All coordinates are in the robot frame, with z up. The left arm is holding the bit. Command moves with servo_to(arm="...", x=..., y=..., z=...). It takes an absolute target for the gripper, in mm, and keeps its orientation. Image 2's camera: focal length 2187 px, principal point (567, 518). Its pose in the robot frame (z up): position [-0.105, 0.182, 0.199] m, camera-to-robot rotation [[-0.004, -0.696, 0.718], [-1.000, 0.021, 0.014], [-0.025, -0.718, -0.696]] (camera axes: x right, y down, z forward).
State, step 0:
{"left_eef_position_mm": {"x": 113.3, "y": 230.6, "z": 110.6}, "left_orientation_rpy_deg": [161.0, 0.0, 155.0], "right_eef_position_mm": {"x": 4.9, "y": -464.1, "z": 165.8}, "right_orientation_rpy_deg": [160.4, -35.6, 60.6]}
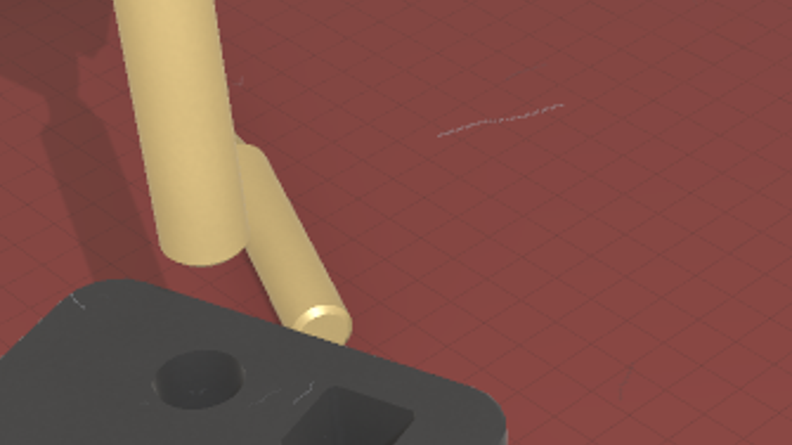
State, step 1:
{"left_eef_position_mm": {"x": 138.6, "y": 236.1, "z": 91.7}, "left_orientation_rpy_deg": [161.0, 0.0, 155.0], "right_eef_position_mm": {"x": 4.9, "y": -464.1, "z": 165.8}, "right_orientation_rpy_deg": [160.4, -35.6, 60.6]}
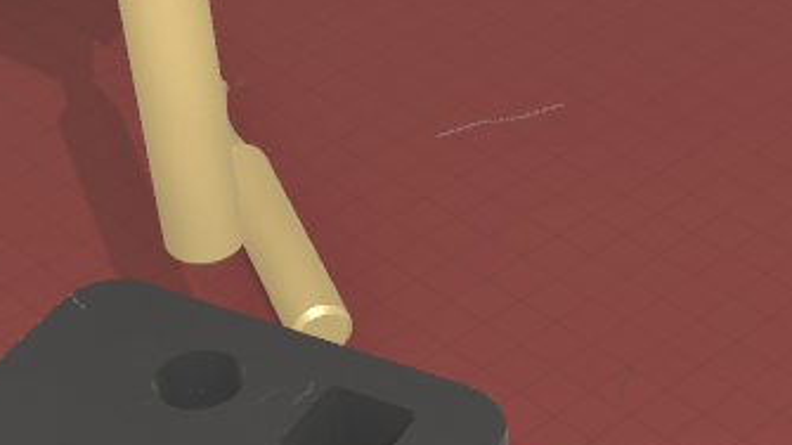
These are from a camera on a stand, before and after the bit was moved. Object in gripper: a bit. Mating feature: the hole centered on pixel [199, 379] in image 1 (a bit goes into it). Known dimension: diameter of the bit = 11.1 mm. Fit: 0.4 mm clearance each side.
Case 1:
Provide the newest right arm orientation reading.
[160.4, -35.6, 60.6]
